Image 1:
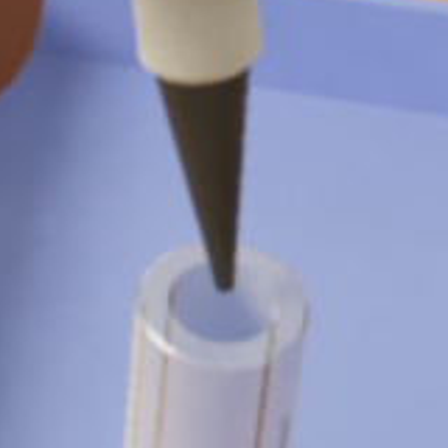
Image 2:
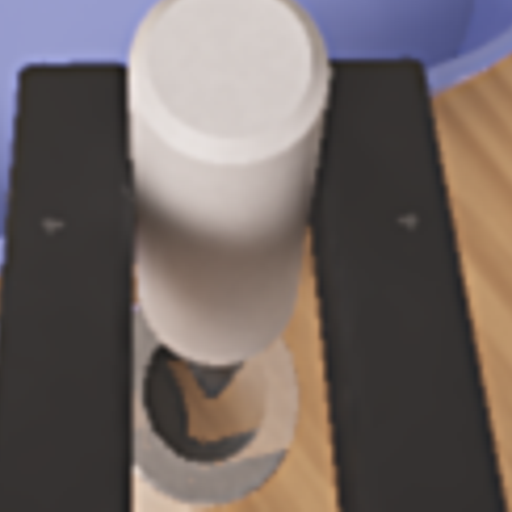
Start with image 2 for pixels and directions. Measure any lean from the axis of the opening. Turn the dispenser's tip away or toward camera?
toward
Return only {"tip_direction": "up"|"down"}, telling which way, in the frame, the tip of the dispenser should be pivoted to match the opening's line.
{"tip_direction": "up"}
